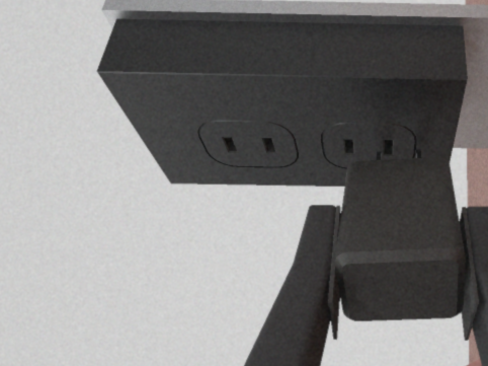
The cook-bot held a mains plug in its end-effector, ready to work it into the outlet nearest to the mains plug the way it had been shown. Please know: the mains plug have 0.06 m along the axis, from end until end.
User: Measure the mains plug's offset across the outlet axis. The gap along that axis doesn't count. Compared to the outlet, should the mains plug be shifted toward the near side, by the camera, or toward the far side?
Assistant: Toward the near side, 2.1 mm.
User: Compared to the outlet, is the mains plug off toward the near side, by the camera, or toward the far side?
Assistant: Toward the far side, 2.1 mm.
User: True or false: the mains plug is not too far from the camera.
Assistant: False
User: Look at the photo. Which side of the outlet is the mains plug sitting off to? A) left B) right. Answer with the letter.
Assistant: B
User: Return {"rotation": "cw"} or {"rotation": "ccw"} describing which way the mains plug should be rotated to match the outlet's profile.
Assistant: {"rotation": "cw"}
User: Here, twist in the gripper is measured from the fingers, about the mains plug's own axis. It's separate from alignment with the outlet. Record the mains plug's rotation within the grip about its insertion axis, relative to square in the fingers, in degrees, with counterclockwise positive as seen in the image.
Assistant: +4°
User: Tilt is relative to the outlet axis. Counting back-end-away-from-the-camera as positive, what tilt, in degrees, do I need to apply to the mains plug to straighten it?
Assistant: 23 degrees
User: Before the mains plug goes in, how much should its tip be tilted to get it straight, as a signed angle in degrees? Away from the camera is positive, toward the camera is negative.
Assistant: -23°
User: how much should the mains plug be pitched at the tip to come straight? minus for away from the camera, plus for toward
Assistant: +23°
